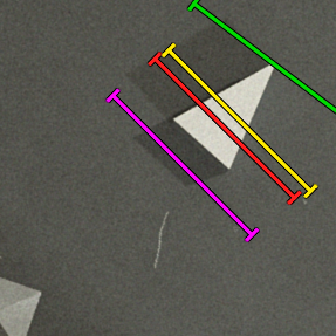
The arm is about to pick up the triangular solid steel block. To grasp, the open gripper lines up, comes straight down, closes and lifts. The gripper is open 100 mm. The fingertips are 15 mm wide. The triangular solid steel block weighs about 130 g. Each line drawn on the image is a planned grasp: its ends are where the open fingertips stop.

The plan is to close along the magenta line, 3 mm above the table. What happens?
The fingers miss it, and close on air.
